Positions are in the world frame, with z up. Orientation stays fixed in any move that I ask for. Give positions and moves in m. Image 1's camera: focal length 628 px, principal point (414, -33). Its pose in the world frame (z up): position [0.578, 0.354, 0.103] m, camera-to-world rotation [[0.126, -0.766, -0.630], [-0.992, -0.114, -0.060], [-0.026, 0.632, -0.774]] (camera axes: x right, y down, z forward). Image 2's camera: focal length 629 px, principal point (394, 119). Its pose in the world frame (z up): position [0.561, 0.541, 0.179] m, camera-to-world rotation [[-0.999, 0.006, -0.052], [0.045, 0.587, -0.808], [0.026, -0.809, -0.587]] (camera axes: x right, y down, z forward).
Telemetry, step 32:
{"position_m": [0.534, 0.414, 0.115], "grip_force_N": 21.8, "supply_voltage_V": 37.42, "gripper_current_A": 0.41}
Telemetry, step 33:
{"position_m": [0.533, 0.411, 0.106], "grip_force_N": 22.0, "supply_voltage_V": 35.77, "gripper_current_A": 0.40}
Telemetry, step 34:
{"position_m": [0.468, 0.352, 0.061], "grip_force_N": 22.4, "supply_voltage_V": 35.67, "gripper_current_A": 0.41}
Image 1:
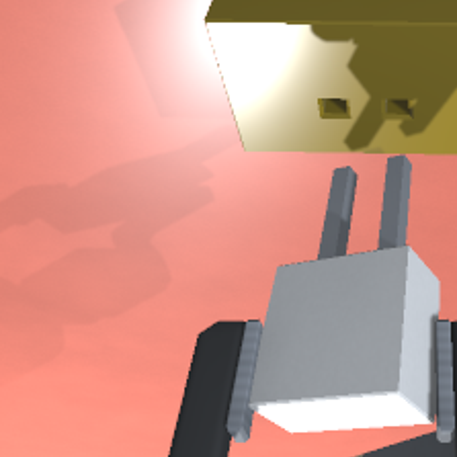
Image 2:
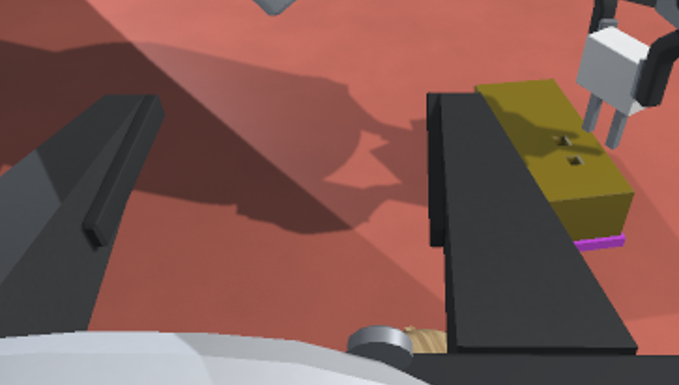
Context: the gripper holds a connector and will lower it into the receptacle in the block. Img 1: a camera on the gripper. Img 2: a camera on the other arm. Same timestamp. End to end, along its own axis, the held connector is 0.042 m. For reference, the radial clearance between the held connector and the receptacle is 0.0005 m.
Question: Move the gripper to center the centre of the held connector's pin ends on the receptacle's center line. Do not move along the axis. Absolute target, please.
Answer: [0.480, 0.355, 0.061]
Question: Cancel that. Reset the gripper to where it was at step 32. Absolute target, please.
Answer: [0.534, 0.414, 0.115]
